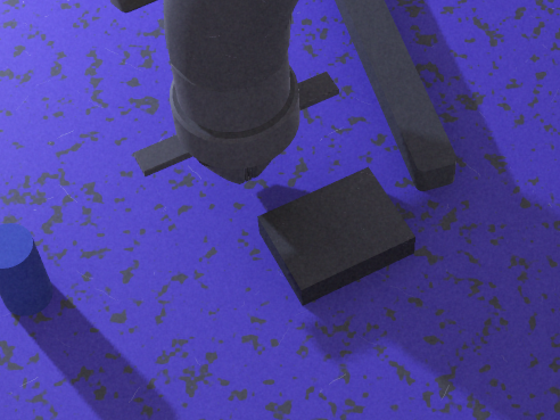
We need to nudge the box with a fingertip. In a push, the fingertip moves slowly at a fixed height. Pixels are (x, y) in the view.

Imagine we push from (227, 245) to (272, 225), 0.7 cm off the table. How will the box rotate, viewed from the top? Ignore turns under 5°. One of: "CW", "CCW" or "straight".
CW
